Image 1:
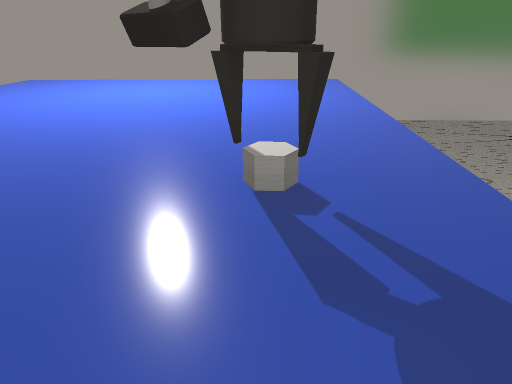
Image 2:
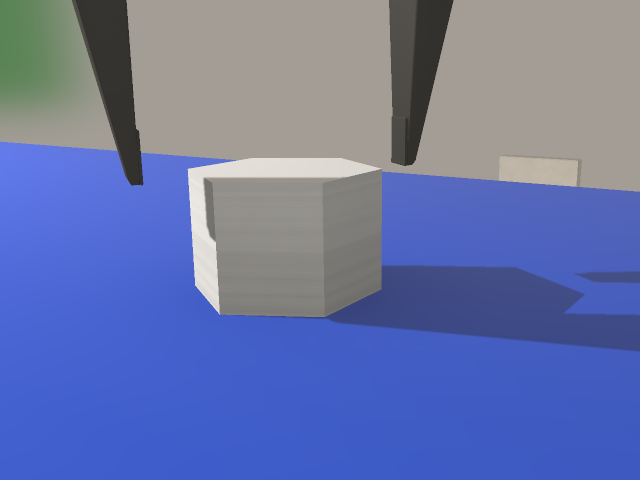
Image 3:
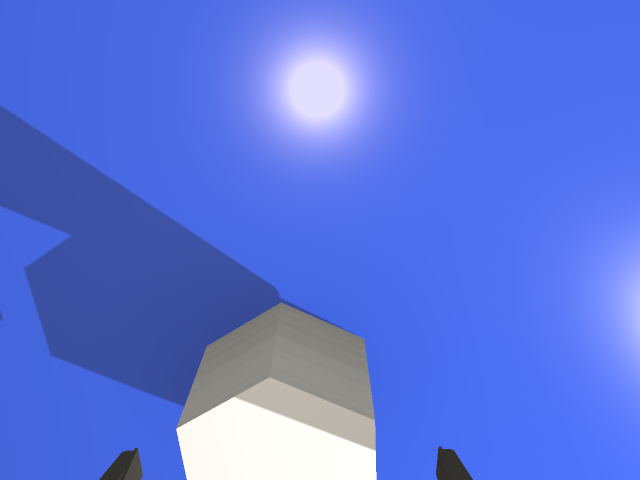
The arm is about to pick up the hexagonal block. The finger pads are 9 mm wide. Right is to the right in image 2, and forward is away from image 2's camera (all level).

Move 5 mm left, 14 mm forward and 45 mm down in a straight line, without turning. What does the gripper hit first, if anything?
The table
